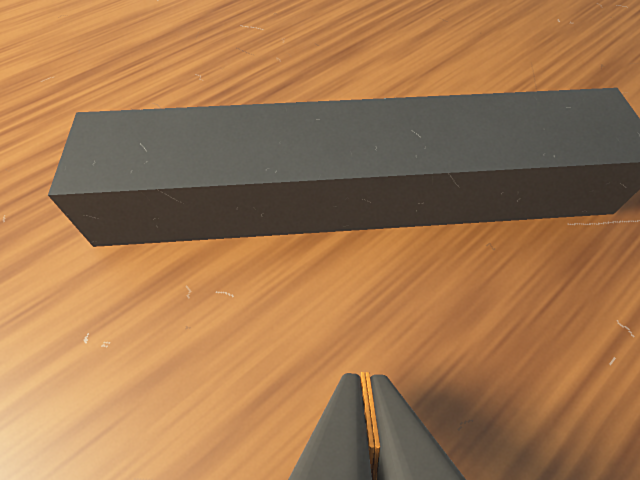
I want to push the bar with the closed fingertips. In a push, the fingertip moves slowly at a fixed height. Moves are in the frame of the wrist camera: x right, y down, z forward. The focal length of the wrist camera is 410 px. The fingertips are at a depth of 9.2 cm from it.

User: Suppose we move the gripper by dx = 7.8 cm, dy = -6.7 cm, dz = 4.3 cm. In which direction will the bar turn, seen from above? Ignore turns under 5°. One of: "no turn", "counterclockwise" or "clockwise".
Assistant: counterclockwise

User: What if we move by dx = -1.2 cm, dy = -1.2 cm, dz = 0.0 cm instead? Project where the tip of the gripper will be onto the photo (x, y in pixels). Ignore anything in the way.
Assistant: (310, 335)

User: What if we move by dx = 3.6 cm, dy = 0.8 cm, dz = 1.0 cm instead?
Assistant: (505, 407)
